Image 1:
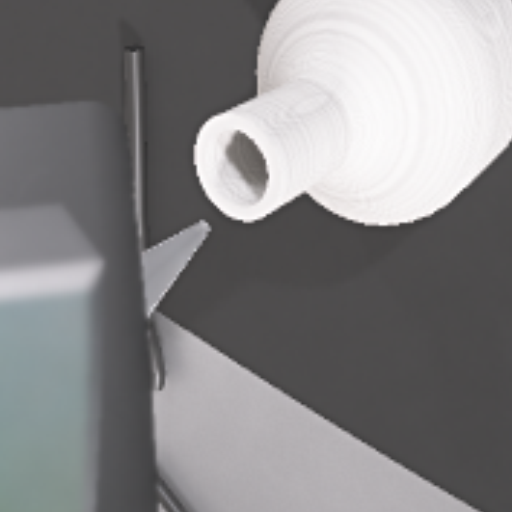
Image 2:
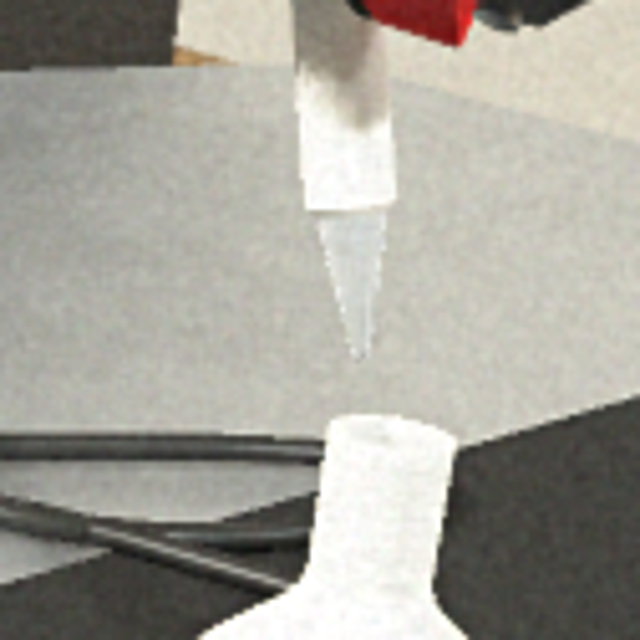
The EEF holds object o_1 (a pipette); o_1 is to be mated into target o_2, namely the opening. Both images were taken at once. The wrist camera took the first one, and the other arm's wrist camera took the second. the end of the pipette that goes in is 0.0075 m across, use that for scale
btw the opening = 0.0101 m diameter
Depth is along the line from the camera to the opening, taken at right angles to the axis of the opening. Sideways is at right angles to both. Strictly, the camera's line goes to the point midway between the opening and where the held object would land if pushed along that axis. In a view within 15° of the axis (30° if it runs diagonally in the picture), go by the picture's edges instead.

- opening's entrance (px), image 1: (236, 168)
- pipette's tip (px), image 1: (205, 226)
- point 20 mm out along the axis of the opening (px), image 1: (117, 228)
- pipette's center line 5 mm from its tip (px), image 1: (177, 250)
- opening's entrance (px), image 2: (392, 434)
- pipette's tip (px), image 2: (361, 358)
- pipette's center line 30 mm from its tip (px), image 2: (341, 62)
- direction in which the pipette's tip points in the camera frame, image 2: [0.10, 0.93, 0.36]
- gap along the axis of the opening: 7.6 mm
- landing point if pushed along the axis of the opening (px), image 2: (350, 427)
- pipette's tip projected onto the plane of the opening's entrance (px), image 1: (245, 203)
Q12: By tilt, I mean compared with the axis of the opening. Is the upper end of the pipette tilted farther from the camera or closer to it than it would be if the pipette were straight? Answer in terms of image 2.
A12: farther
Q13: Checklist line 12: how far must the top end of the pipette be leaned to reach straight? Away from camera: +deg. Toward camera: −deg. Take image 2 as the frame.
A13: -4°
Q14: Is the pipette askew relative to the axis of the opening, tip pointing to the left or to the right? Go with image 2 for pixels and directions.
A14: right
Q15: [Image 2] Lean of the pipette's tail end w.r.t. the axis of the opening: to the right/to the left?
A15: left
